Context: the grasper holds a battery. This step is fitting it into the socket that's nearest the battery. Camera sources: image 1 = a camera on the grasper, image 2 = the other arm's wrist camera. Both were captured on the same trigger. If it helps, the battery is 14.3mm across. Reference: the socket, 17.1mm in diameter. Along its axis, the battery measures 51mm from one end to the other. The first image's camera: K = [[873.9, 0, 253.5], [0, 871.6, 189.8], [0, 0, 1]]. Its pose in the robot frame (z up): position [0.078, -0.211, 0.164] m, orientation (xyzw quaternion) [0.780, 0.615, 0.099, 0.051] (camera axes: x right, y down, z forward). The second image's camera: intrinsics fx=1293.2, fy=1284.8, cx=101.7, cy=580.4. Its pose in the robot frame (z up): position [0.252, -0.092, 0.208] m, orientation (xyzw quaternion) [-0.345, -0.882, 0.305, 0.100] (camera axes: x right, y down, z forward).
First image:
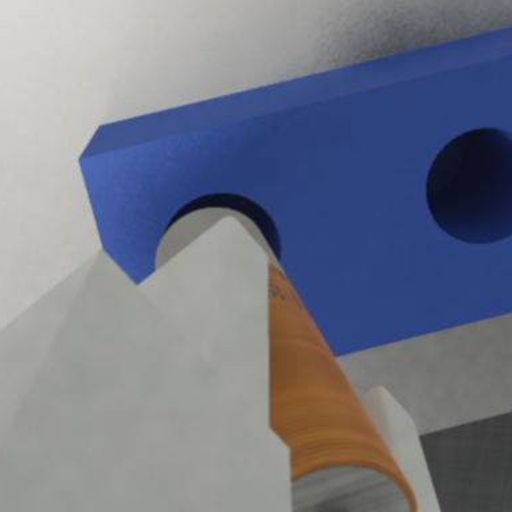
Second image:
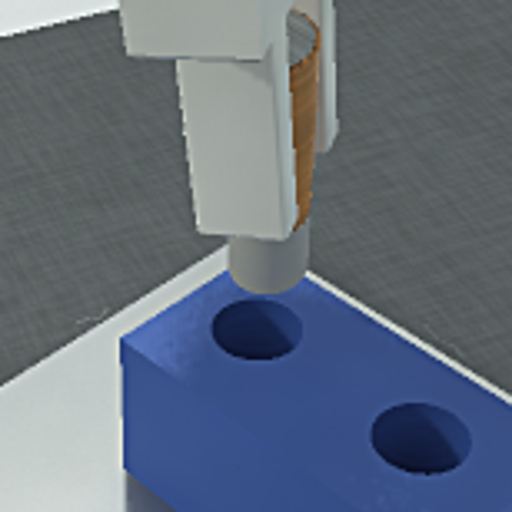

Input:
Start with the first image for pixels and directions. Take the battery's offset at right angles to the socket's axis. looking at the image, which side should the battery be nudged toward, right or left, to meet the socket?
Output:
right
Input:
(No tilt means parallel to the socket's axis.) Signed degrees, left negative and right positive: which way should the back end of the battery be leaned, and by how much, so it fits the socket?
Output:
-6°
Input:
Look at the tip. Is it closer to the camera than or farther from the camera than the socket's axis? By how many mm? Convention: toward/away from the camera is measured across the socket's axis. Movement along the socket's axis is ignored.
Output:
Closer, 3 mm
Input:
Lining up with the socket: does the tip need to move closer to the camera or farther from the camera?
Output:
Farther
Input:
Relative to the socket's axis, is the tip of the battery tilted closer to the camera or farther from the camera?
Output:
Closer
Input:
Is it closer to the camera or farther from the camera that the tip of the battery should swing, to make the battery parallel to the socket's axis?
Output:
Farther
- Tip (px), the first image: x=211, y=258
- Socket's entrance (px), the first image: x=221, y=251
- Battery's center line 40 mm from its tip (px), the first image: x=294, y=454
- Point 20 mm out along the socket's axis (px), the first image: x=230, y=296
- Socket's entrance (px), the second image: x=256, y=329
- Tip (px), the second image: x=267, y=264
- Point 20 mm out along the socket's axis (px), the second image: x=263, y=242
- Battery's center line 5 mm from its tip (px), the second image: x=267, y=245
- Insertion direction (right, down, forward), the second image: [0.03, 0.61, 0.79]
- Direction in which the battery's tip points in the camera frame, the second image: [0.11, 0.44, 0.89]
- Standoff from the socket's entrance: 13 mm
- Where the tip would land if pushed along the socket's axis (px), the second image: x=263, y=318
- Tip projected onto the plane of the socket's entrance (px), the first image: x=207, y=233
